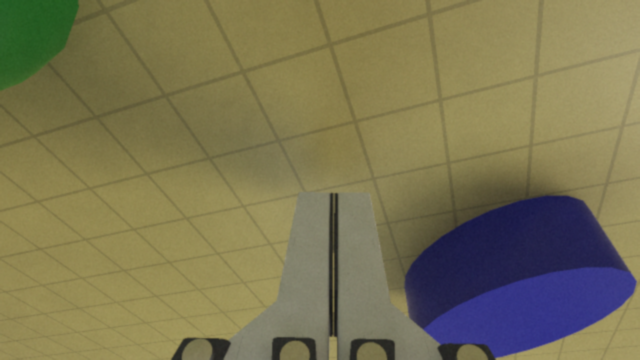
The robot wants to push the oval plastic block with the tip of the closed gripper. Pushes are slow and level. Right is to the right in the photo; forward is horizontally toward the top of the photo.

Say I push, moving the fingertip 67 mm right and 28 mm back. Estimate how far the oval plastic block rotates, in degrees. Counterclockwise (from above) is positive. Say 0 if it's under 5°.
-48

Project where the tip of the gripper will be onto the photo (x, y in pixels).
(555, 286)

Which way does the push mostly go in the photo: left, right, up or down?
right

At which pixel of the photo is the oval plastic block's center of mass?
(496, 288)
